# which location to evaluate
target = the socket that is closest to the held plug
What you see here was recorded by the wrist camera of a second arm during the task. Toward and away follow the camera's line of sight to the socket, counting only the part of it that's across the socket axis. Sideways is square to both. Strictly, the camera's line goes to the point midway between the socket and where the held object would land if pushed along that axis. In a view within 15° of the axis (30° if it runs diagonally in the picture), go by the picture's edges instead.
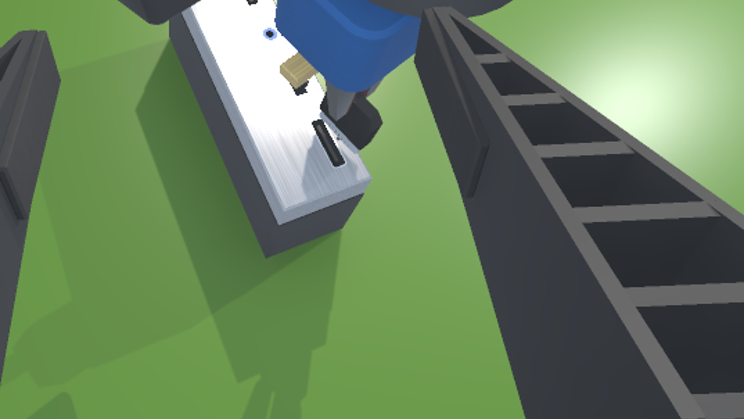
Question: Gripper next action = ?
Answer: Twist the held plug 17° clockwise, as seen from its top. Move the held plug 4 mm to the left and 4 mm toward the viewer. Then guide it straight in.
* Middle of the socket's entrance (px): (327, 142)
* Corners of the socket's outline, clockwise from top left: (310, 122), (321, 118), (346, 163), (334, 167)
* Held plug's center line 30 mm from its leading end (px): (355, 104)
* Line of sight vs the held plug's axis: 29°
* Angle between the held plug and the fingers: 3°
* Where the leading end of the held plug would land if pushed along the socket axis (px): (337, 139)
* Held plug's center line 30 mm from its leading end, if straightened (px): (354, 101)
